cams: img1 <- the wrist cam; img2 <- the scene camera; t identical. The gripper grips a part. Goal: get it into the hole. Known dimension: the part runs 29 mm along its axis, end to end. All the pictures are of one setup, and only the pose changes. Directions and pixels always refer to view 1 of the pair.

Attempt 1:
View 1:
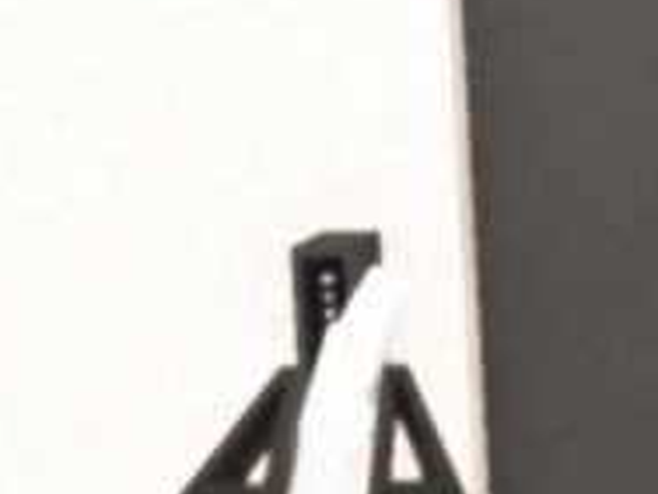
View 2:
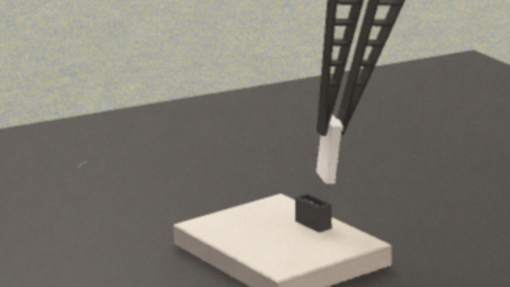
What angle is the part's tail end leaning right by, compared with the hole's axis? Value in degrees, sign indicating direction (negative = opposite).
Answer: 6

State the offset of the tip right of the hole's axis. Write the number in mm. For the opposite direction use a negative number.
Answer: 7.6

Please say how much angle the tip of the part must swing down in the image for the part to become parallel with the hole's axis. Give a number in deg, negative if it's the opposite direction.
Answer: 5

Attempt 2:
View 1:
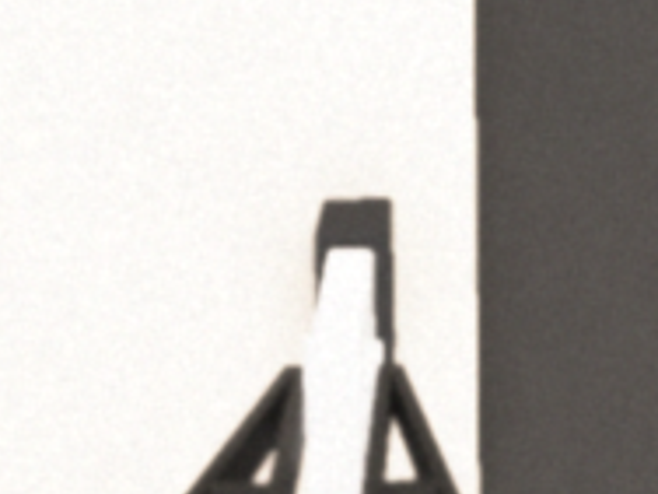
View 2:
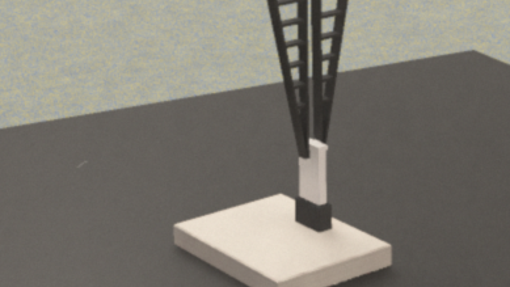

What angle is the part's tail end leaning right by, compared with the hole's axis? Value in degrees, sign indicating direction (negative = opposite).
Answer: 0

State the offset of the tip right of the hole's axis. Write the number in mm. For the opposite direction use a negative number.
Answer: 0.0

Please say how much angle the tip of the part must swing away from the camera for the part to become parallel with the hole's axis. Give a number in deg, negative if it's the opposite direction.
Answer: 0

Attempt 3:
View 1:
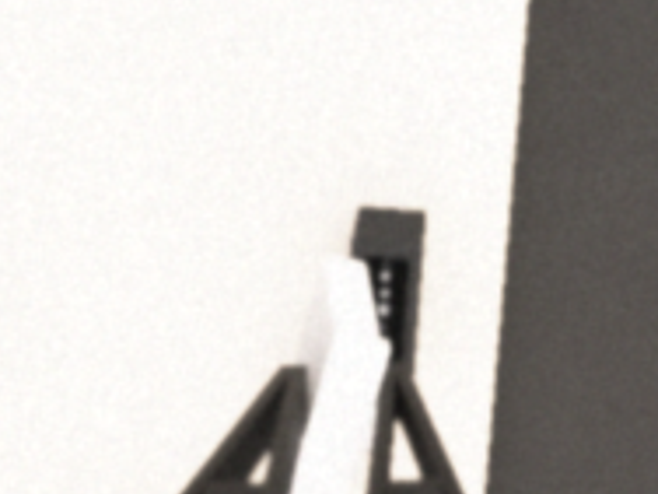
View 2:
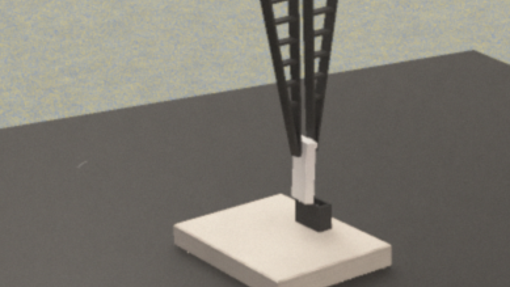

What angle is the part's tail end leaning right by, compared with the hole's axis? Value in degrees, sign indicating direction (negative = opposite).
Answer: 6

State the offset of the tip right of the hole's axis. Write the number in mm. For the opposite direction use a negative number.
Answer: -6.0

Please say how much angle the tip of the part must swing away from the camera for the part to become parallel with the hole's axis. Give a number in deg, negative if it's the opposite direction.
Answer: -4

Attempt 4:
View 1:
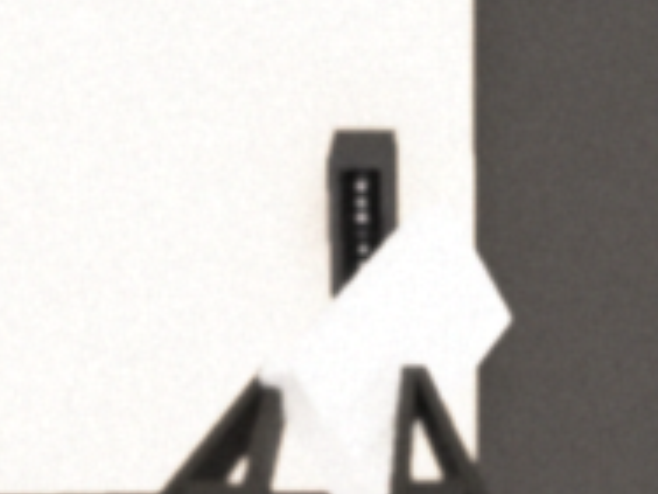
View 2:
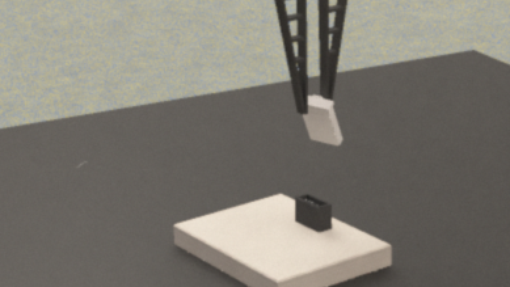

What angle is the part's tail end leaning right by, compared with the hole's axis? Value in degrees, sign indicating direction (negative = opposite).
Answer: -26

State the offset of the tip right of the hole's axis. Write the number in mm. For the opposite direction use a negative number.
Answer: 11.8

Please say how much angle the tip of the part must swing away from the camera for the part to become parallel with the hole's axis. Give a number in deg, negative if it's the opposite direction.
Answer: 24
